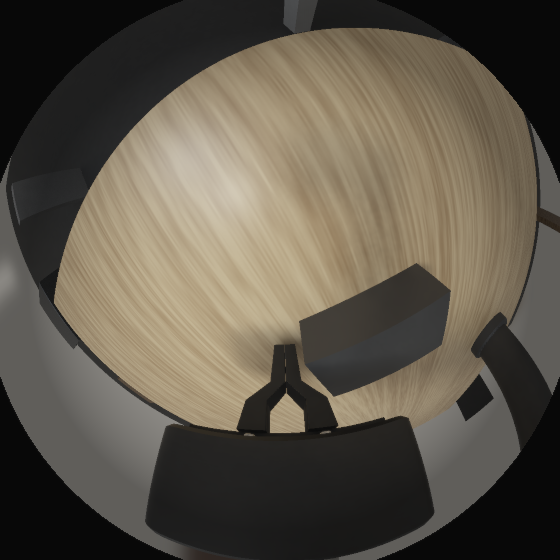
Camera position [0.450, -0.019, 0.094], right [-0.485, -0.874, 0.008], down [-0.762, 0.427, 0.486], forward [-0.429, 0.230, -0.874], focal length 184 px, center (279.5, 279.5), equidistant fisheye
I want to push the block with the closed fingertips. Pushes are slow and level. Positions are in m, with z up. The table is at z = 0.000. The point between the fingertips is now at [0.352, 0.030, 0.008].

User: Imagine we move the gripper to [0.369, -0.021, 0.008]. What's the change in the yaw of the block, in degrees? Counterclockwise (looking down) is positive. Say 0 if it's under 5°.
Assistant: -31

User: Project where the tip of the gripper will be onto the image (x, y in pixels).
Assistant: [344, 309]

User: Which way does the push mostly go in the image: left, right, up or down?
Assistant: right

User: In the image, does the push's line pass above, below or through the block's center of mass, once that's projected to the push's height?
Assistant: Above it

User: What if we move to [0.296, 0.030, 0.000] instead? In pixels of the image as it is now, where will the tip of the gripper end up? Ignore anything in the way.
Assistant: [311, 375]
